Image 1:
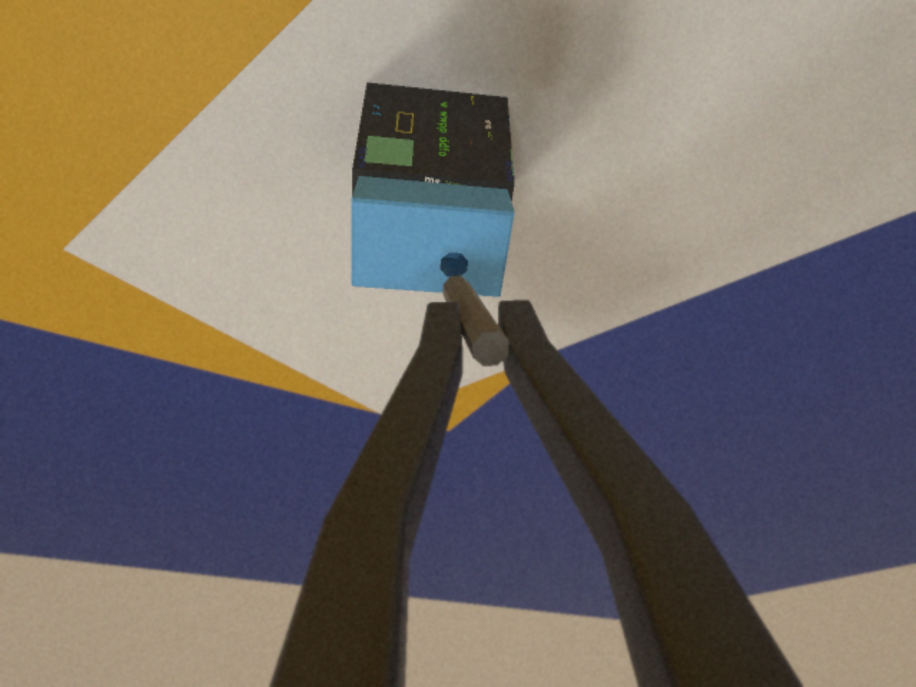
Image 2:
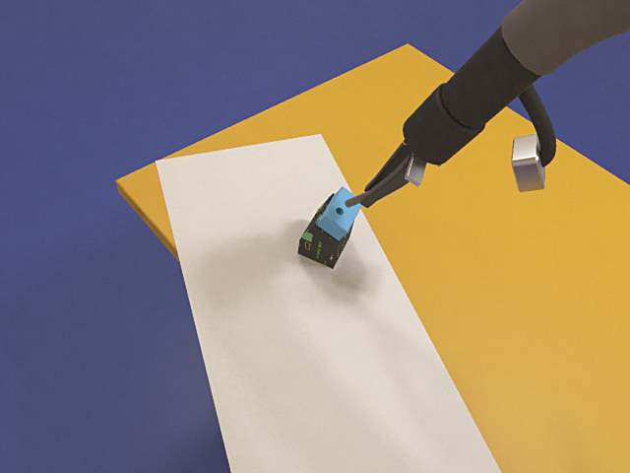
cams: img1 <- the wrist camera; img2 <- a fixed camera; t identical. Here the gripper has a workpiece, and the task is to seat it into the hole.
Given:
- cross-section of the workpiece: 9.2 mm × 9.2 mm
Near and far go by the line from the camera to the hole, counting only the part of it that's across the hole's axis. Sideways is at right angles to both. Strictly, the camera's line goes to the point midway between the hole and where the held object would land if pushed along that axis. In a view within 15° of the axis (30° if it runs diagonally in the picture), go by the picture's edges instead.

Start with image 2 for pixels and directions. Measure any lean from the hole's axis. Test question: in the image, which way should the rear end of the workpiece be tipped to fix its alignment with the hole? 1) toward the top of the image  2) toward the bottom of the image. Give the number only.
1
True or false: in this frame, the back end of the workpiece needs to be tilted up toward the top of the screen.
True
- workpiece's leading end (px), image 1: (456, 289)
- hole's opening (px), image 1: (454, 265)
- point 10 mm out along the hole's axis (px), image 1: (454, 277)
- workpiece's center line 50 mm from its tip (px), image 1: (484, 339)
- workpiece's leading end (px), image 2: (347, 203)
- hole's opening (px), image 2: (339, 211)
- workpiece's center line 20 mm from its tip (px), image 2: (358, 199)
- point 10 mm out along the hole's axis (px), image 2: (343, 207)
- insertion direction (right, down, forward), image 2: [-0.43, 0.42, 0.80]
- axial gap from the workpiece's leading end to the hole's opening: 19.8 mm
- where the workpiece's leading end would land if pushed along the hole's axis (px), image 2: (340, 211)
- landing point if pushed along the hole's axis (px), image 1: (454, 263)
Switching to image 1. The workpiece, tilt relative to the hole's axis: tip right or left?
left
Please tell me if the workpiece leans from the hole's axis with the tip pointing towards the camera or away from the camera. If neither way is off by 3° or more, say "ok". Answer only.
away
